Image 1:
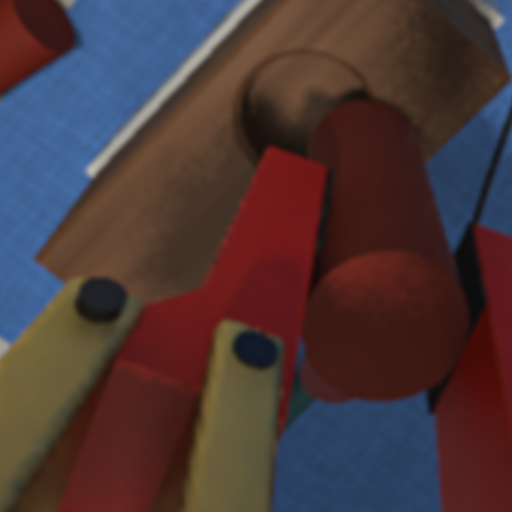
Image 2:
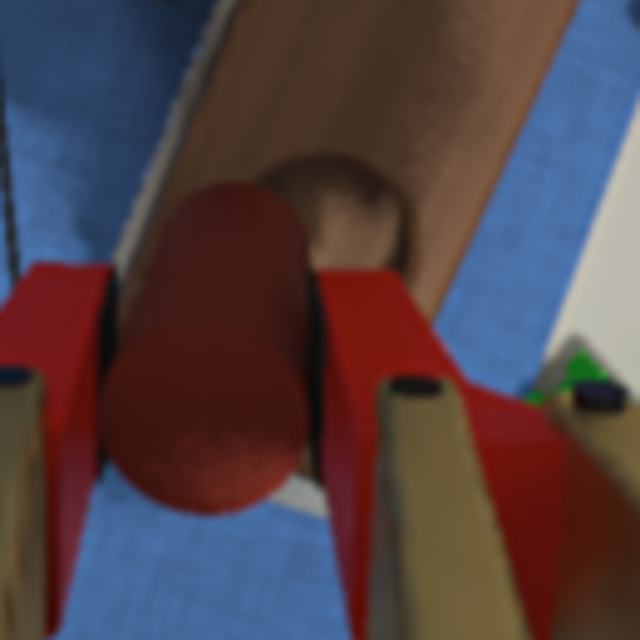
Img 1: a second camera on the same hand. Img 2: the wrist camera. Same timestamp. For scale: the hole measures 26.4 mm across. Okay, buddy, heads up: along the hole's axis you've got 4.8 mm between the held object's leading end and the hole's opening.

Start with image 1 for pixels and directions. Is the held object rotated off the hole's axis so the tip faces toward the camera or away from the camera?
away
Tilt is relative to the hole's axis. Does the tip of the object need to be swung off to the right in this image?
Yes.
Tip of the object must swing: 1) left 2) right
2
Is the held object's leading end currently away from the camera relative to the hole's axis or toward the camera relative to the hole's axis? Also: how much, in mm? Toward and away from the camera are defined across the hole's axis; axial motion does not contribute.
away, 2.9 mm
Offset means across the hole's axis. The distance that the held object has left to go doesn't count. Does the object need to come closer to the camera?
Yes.
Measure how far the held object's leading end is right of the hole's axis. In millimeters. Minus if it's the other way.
12.3
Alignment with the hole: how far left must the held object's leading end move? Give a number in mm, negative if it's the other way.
12.3
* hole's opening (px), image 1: (305, 119)
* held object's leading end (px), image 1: (363, 154)
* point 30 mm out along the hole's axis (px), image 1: (285, 196)
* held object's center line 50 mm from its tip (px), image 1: (383, 307)
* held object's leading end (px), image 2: (234, 255)
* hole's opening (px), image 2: (320, 250)
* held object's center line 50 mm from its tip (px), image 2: (206, 402)
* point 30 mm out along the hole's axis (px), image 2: (338, 308)
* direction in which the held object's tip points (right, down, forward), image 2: [0.09, -0.24, 0.97]
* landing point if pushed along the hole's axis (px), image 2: (234, 247)
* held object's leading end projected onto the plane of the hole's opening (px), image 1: (364, 143)
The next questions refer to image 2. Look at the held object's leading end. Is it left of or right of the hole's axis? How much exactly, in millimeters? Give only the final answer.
left, 12.6 mm
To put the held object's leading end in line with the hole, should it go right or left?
right
